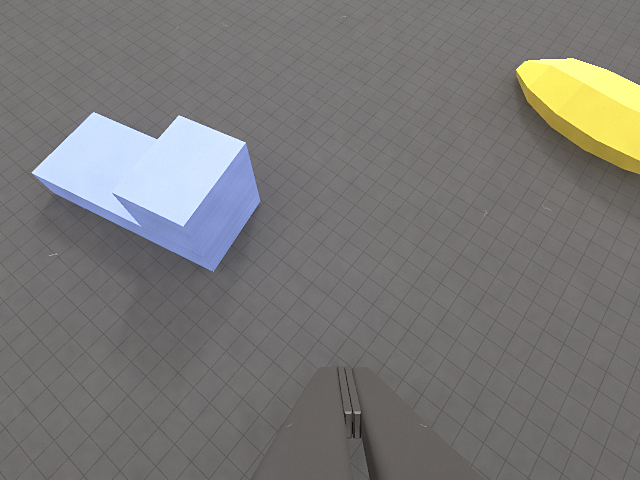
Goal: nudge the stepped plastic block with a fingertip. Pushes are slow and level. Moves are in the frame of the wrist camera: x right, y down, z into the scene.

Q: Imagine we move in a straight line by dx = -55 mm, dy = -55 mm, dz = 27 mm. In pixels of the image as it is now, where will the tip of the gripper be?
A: [214, 228]

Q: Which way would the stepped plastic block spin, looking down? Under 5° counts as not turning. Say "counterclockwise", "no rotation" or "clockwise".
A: no rotation

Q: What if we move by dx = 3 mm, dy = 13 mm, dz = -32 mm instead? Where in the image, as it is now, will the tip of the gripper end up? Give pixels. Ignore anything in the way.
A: [360, 461]

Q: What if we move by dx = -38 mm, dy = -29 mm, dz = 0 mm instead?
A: [242, 296]

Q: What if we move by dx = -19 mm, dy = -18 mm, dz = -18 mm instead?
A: [288, 338]
